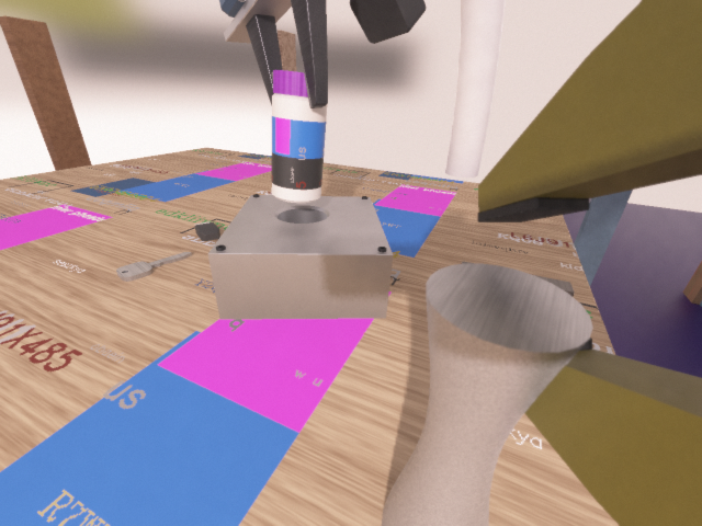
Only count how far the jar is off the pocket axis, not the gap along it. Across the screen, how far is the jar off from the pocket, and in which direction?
3.8 mm to the left
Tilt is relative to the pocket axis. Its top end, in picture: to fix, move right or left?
left
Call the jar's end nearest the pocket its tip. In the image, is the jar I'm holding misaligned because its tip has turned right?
No
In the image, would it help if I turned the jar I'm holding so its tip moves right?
Yes
